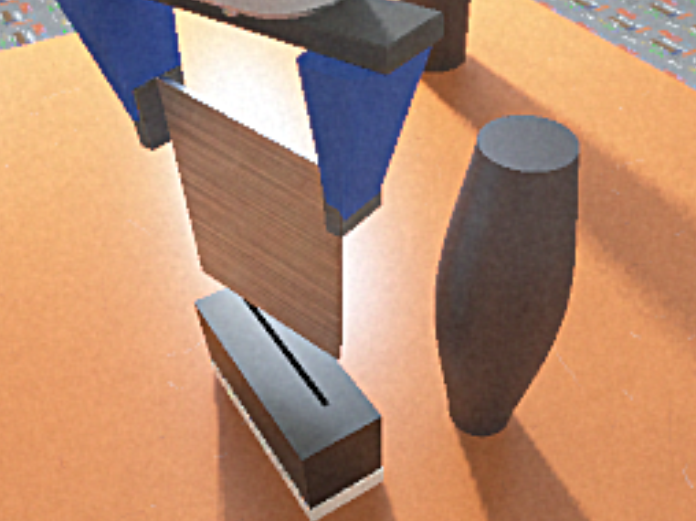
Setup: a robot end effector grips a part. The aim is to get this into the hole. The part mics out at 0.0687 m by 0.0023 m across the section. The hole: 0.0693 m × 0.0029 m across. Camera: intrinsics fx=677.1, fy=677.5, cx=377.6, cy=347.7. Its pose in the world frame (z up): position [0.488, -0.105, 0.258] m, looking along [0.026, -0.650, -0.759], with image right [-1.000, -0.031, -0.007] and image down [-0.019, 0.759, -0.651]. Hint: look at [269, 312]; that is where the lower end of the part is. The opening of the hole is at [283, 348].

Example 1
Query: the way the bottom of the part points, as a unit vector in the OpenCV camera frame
[-0.05, 0.59, 0.81]
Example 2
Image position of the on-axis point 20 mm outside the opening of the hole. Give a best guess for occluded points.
[277, 314]
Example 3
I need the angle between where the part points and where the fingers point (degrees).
8°
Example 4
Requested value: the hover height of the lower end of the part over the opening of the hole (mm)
22.8 mm
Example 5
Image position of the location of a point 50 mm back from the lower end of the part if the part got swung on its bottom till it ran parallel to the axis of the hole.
[249, 205]
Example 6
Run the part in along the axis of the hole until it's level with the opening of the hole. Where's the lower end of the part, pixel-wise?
[276, 351]
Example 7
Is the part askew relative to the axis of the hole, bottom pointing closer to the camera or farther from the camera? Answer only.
Farther
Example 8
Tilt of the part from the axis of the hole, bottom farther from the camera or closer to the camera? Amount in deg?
Farther, 5°
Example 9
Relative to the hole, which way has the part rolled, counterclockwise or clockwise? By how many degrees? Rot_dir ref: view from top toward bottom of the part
Counterclockwise, 20°
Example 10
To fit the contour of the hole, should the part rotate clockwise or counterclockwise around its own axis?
Clockwise
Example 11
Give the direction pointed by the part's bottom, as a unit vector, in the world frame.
[0.06, -0.08, -1.00]
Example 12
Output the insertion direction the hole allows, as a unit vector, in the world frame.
[0.00, 0.00, -1.00]
